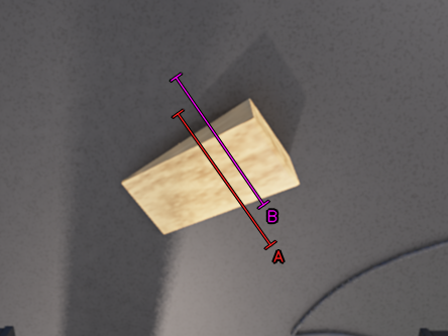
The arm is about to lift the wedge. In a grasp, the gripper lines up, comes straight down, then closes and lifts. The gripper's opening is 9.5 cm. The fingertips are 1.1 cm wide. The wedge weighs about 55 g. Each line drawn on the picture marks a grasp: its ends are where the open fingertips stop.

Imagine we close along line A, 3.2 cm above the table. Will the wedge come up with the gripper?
No.
